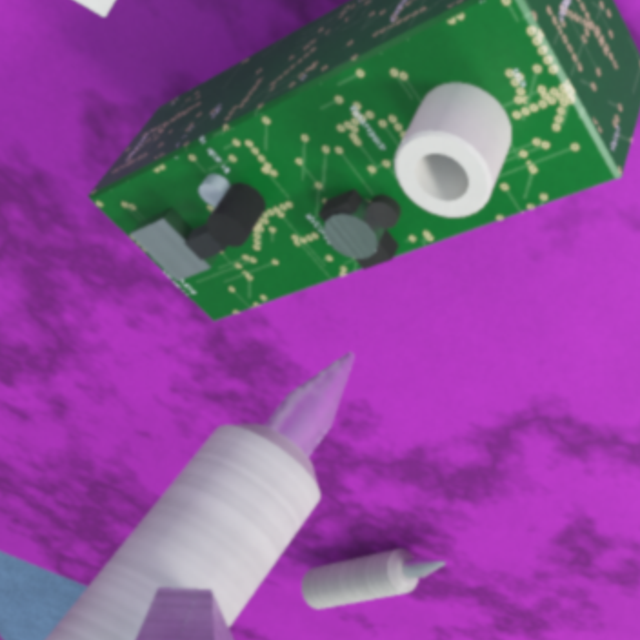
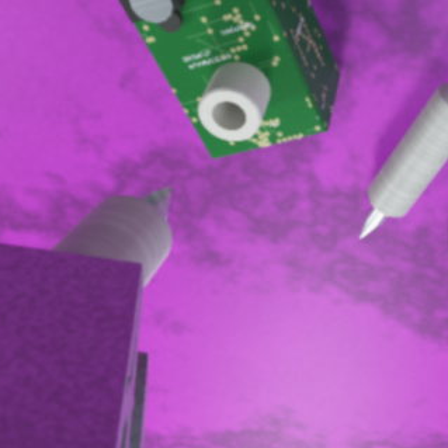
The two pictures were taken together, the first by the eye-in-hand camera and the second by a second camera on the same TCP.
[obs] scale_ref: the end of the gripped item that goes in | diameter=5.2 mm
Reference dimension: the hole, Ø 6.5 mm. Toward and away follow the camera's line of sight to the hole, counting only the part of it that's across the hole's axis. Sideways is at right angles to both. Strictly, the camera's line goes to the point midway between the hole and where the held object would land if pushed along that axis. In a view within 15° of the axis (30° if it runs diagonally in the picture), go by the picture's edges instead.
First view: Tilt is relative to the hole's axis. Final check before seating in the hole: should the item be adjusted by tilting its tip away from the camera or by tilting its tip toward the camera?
It should be adjusted by tilting its tip 10° away from the camera.
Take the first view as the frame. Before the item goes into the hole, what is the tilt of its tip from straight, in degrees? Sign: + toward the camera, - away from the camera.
+10°
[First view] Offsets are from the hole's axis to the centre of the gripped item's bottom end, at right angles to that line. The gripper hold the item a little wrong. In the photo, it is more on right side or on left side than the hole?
Left side
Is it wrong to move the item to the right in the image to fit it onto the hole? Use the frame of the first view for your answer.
No
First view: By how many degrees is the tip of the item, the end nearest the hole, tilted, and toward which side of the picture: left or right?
11° to the right
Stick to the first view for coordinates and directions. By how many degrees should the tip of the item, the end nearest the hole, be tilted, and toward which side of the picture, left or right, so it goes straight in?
11° to the left
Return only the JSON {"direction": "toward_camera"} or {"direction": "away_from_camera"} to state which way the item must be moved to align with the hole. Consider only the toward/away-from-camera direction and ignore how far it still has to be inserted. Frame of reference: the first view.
{"direction": "toward_camera"}
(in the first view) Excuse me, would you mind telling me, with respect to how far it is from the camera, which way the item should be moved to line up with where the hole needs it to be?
Nearer the camera
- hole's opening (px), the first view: (441, 177)
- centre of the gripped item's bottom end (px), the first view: (351, 354)
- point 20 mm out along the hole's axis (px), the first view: (387, 295)
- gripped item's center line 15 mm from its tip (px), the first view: (267, 466)
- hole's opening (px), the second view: (229, 116)
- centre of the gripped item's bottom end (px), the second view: (169, 188)
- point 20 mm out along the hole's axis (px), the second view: (200, 182)
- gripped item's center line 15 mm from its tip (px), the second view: (130, 233)
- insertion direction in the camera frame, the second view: [0.04, -0.61, 0.79]
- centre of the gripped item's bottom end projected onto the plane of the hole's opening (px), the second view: (211, 101)
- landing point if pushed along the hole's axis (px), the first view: (424, 199)
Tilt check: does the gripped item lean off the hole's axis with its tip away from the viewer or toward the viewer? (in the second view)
away
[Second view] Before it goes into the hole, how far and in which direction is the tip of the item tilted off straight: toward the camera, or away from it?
12° away from the camera
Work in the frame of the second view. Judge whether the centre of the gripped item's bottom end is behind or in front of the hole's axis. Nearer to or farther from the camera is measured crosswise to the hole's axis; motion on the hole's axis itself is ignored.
in front
